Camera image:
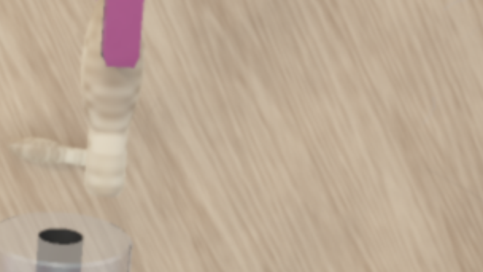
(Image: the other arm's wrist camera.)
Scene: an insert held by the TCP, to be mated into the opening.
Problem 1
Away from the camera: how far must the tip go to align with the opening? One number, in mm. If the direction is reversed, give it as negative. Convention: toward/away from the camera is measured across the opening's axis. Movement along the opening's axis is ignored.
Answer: -13
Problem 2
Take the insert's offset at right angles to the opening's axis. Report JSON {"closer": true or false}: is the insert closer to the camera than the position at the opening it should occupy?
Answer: {"closer": false}
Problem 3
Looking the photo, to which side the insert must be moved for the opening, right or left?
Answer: Left
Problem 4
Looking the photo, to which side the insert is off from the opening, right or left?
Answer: Right
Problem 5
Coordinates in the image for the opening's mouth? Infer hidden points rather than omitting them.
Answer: (60, 236)
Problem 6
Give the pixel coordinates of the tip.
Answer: (104, 191)
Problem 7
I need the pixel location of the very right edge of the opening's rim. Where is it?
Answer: (83, 237)
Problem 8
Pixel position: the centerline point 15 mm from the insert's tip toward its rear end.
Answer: (111, 90)
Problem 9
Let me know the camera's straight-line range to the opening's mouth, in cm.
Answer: 15.0 cm
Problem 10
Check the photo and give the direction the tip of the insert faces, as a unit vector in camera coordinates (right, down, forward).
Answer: [-0.06, 0.98, 0.20]
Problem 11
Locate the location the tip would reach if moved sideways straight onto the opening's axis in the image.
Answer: (61, 221)
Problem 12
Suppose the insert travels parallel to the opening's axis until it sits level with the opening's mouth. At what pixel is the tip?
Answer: (103, 205)
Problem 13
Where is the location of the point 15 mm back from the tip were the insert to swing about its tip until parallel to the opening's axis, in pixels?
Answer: (111, 90)
